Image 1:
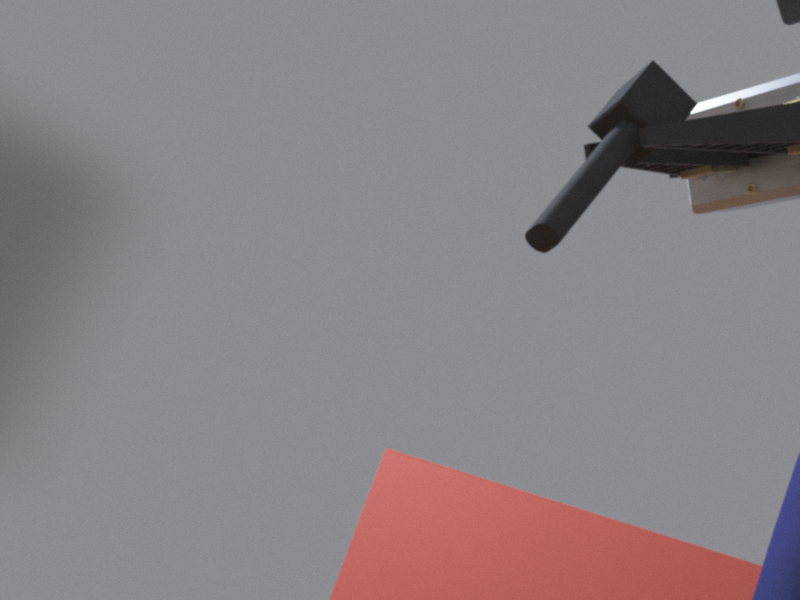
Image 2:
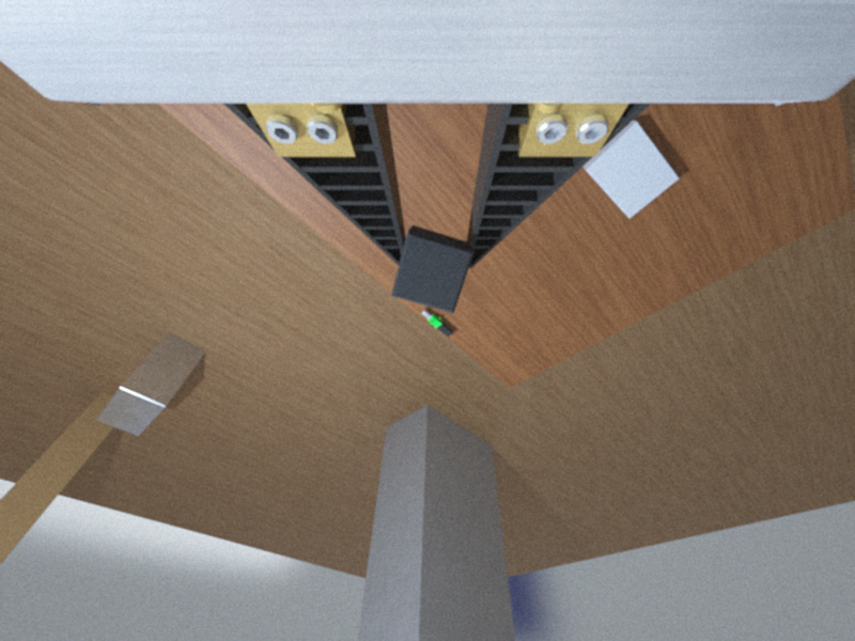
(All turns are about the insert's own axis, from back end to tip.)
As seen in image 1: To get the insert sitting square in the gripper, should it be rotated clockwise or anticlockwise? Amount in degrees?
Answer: 16.6° clockwise

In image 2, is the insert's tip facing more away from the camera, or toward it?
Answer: away
